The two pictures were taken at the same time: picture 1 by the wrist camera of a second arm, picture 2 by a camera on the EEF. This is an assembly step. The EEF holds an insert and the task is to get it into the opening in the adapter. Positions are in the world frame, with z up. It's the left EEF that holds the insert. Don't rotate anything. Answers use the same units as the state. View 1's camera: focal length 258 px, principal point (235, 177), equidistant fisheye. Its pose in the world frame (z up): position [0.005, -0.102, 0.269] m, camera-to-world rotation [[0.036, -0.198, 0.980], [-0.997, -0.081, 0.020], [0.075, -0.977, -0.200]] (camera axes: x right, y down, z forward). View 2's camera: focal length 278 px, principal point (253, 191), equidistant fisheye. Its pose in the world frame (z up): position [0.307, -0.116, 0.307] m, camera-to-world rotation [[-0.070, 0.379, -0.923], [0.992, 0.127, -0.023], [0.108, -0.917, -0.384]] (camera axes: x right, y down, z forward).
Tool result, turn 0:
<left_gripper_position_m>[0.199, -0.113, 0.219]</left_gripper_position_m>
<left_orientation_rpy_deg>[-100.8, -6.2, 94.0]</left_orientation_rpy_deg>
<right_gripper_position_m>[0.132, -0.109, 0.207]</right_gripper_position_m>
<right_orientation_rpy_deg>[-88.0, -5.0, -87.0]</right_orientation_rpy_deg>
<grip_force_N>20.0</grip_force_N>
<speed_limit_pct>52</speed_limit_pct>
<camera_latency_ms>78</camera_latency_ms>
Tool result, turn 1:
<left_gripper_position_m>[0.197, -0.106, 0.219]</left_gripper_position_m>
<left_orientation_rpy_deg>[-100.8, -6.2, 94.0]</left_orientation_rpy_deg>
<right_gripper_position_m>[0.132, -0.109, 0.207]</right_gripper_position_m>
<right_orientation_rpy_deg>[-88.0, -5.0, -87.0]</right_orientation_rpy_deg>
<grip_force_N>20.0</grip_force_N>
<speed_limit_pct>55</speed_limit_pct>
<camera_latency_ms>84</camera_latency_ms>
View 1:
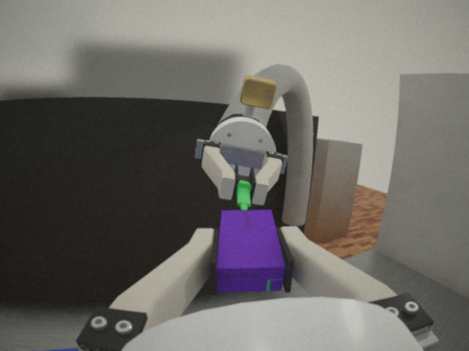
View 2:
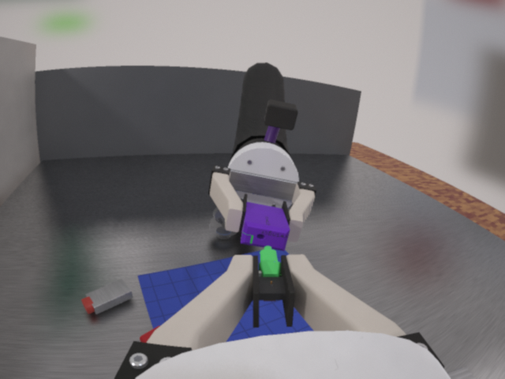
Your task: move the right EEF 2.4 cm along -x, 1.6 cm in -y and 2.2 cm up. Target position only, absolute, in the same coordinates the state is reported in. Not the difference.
[0.108, -0.125, 0.229]

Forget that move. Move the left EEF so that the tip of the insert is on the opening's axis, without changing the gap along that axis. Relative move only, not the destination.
[0.000, -0.004, 0.001]

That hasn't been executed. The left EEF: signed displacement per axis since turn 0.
[-0.002, 0.007, 0.000]
